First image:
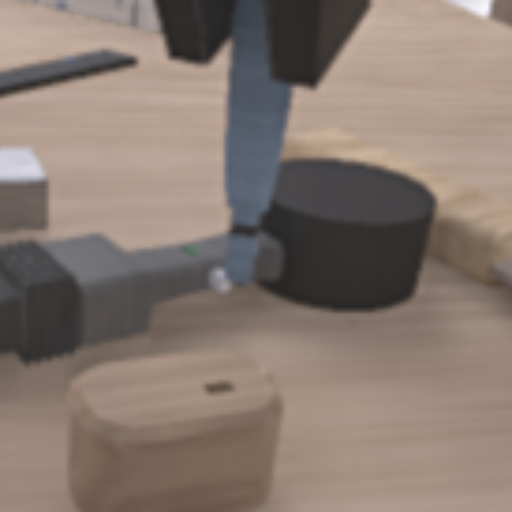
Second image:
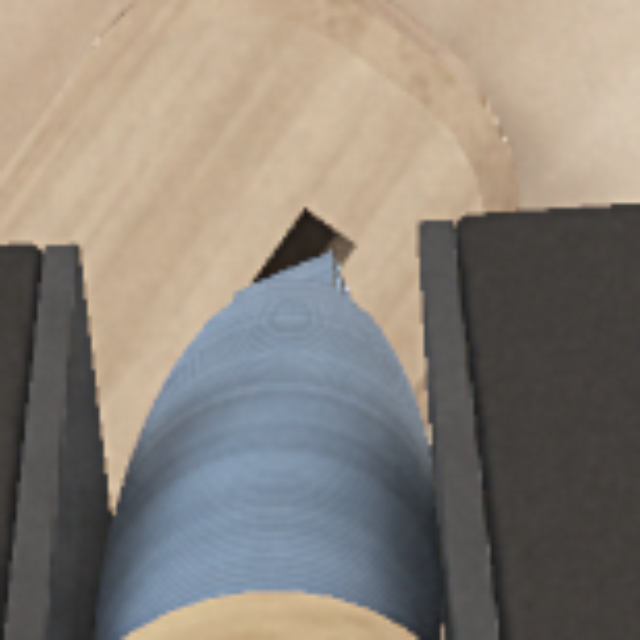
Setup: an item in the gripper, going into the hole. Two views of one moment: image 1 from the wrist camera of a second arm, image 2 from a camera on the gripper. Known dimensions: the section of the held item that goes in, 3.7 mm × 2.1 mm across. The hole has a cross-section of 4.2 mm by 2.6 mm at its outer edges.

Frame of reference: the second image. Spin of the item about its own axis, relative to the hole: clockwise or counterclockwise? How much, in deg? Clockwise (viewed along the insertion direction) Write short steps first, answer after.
Across its tip, its midline runs from (246, 318) to (343, 277)
Matched to the hole, that would run from (264, 341) to (325, 255)
So it's rolled about 32° clockwise
Answer: clockwise, 32°
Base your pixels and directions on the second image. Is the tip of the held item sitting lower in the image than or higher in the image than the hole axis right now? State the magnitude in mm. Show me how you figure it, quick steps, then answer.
Tip at (295, 298), hole at (300, 268)
Gap along the axis ≈ 16.6 mm
Pushed straight in, it lands at (301, 222)
Its miss has a component of 46.2 px up in the image
Scale that way ≈ 24.88 px/mm
Offset = 46.2 / 24.88 = 1.9 mm
Answer: higher, 1.9 mm
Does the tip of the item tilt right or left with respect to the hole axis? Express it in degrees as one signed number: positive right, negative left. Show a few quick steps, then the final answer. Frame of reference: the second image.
Tip at (295, 298)
30 mm back along its center line: (276, 521)
If it were straight, that would be at (276, 521)
The difference has a component of 0.0 px right
At about 40.3 px/mm, that's 0.0 / 40.3 = 0.0 mm
Its back end leans asin(0.0 / 30) = 0° that way
Answer: 0
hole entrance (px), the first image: (219, 387)
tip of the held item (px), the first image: (238, 279)
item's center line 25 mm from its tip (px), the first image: (260, 91)
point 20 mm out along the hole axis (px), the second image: (293, 372)
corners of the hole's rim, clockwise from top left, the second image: (304, 207), (357, 245), (296, 330), (244, 292)
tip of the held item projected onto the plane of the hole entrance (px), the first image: (225, 382)
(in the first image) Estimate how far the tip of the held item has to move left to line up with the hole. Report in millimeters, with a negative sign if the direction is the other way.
+0.9
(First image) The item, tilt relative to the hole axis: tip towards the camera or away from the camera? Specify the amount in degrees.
0°
